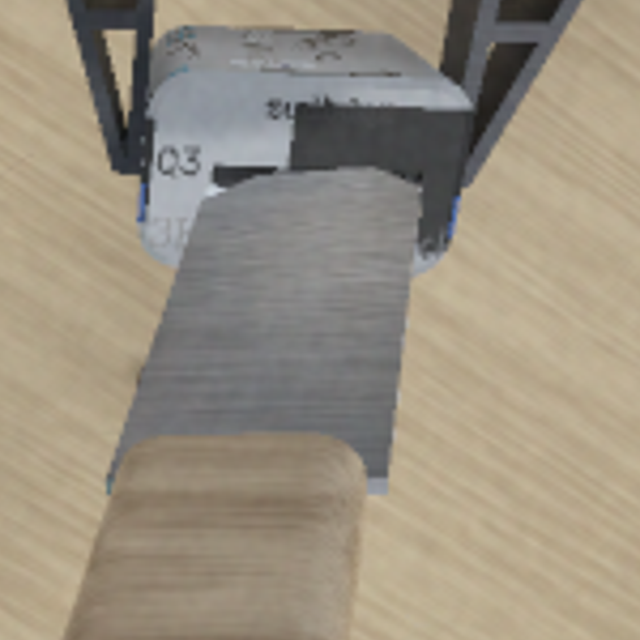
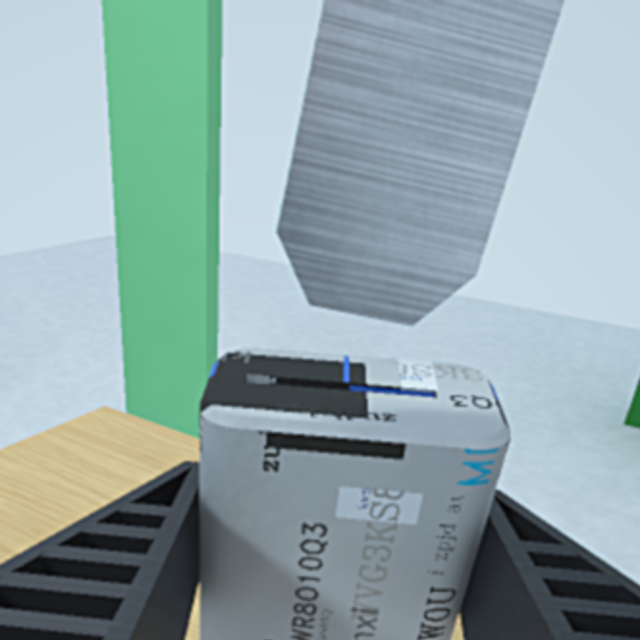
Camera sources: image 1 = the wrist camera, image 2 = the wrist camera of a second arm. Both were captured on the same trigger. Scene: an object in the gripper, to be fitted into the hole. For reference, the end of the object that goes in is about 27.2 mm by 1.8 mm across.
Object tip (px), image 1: (314,174)
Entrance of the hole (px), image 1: (315,179)
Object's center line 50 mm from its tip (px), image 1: (271,364)
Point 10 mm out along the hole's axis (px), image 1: (321,193)
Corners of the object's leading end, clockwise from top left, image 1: (258,174), (372,167), (372,174), (258,181)
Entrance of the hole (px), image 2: (340,385)
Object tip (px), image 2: (360,315)
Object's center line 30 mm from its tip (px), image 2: (428,60)
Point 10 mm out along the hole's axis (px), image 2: (348,320)
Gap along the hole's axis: 11.7 mm
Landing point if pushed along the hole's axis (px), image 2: (349,394)
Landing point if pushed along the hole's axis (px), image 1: (307,159)

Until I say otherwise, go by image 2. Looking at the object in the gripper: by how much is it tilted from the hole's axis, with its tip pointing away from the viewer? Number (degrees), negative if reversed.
-14

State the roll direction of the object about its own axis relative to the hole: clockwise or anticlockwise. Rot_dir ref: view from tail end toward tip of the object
Anticlockwise

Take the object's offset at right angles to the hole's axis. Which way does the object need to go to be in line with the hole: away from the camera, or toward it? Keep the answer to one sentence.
It needs to go away from the camera.

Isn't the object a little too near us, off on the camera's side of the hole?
Yes

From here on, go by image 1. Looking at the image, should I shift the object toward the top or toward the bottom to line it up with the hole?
Shift it toward the bottom of the image.

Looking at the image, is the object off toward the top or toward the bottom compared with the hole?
It's off toward the top of the image.
